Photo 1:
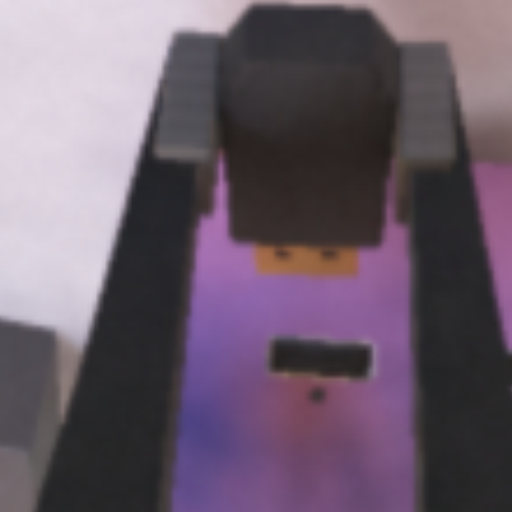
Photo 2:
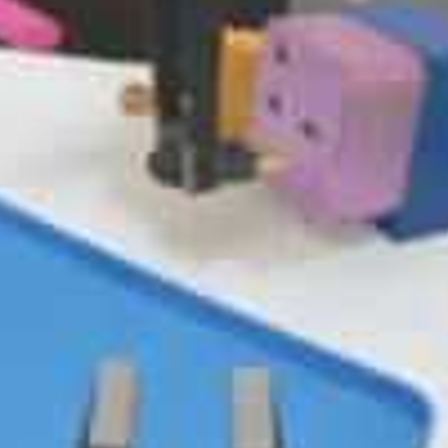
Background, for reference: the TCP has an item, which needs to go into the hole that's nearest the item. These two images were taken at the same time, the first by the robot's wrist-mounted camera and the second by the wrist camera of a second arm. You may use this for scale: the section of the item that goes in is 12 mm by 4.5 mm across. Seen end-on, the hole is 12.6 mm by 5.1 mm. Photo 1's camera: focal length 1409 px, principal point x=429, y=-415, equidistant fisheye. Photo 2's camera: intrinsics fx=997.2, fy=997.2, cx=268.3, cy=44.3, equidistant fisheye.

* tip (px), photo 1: x=306, y=260
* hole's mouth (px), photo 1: x=320, y=358
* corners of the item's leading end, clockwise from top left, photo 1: x=257, y=241, x=357, y=245, x=357, y=278, x=255, y=274
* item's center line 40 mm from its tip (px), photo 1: x=308, y=70
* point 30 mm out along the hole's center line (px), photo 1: x=322, y=239
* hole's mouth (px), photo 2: x=309, y=131
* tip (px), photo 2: x=276, y=155
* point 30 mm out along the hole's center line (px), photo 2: x=233, y=141
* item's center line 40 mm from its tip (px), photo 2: x=171, y=166
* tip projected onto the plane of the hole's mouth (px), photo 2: x=309, y=150
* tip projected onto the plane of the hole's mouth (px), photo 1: x=306, y=311
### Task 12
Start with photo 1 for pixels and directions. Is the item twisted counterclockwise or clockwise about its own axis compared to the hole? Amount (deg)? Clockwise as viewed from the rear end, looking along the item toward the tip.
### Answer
counterclockwise, 3°
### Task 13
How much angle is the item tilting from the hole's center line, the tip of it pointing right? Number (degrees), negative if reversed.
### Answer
0
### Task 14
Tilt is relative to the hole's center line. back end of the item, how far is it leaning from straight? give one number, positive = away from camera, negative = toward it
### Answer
-2°
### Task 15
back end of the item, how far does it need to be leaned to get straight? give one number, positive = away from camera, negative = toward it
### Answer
+2°
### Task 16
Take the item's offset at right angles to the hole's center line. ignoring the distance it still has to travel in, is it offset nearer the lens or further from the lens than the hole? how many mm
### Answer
further from the lens, 6.7 mm
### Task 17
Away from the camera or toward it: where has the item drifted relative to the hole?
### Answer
Away from it
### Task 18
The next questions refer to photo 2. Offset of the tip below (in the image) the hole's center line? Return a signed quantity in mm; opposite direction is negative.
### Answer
6.8
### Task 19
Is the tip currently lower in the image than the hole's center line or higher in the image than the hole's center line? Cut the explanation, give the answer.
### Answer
lower
